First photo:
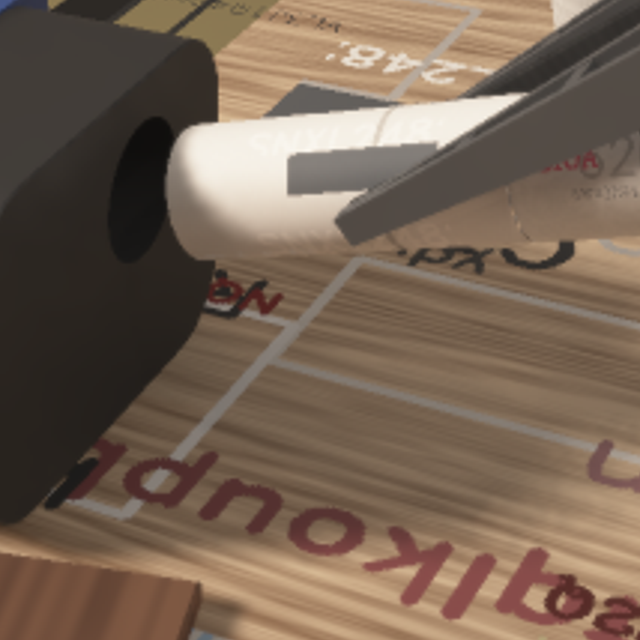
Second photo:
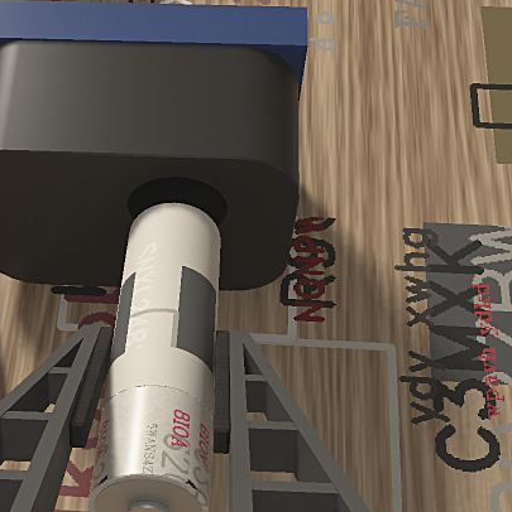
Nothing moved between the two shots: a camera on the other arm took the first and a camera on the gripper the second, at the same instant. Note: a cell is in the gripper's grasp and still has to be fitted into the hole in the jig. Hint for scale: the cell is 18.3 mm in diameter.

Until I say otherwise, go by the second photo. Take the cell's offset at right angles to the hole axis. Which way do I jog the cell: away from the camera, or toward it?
away

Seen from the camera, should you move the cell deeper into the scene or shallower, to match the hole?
Deeper

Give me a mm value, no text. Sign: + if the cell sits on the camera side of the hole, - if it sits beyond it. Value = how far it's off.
1.6

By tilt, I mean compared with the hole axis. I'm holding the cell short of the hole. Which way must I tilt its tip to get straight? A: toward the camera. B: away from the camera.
A

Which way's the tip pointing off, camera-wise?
Away from the camera.

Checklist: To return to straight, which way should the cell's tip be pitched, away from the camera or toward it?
The tip should be pitched 17° toward the camera.
